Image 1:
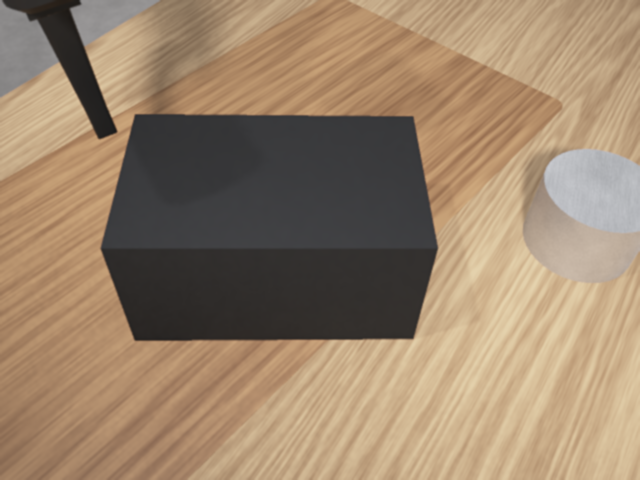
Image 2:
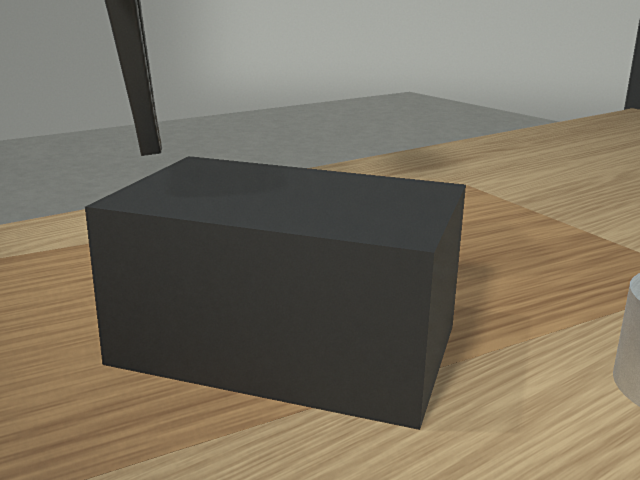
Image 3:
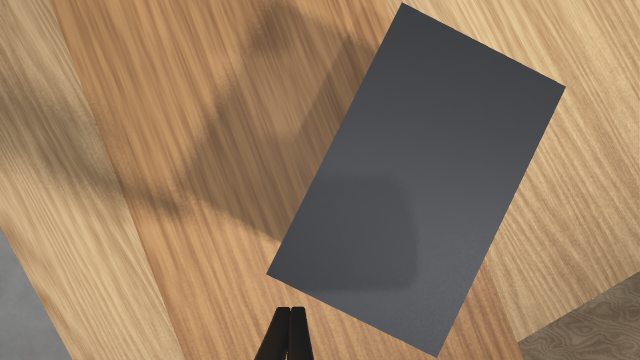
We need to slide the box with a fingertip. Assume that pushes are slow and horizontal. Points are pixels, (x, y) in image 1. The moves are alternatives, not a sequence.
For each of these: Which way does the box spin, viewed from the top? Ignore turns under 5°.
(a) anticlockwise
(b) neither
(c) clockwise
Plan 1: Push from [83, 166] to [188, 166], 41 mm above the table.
c
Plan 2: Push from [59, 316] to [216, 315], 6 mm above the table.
a
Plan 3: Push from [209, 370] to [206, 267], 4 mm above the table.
c
